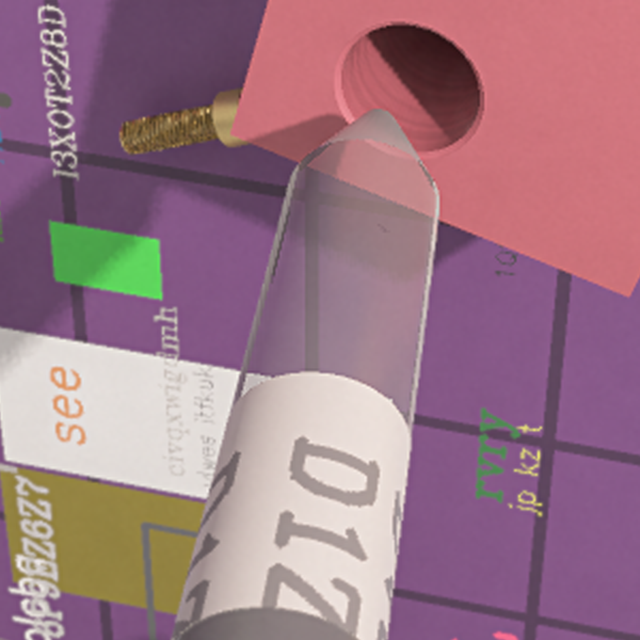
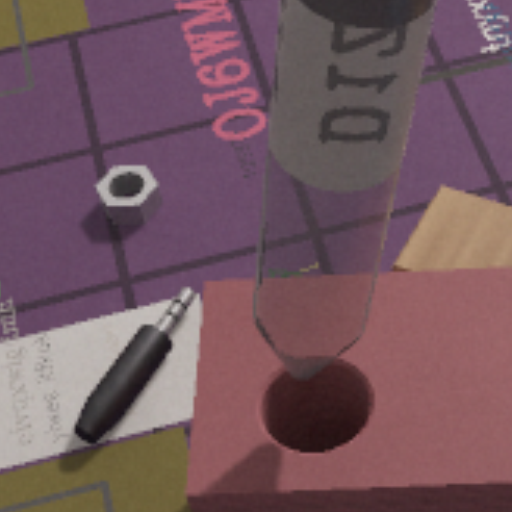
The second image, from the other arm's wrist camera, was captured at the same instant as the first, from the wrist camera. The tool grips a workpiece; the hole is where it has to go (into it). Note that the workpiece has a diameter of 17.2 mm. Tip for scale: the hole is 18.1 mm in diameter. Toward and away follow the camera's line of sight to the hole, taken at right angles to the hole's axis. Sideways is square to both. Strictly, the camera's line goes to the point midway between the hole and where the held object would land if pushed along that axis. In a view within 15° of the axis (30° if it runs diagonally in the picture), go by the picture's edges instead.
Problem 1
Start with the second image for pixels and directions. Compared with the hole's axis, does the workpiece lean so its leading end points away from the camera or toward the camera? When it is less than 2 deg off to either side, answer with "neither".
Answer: Away
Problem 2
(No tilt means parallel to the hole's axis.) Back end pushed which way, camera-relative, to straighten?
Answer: Away from the camera.
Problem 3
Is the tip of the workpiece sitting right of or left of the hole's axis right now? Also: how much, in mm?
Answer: 1.2 mm left
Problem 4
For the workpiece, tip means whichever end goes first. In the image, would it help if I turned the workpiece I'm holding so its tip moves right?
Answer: Yes
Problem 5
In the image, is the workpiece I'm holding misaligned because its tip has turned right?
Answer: No
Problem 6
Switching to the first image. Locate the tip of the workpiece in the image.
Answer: (378, 123)
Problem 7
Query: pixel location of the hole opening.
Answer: (408, 92)
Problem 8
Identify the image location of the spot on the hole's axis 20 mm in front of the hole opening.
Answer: (362, 171)
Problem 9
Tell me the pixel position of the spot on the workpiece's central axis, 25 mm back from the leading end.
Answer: (353, 255)
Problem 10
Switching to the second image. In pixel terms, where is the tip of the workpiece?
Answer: (301, 368)
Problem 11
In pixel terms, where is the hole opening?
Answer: (315, 403)
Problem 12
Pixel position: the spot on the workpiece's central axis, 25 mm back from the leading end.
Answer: (316, 271)
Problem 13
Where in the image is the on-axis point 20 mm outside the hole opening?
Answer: (301, 329)
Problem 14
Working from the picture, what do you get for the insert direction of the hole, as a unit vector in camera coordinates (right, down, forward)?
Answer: [0.06, 0.59, 0.81]
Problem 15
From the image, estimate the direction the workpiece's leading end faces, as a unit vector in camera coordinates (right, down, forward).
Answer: [-0.13, 0.55, 0.82]
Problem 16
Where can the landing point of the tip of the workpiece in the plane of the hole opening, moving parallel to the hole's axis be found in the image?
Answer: (307, 402)
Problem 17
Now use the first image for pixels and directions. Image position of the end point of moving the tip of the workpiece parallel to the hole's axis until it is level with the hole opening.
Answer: (400, 87)
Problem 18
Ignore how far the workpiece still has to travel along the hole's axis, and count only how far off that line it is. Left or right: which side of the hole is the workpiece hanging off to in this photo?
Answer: left
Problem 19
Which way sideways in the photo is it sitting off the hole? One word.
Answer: left
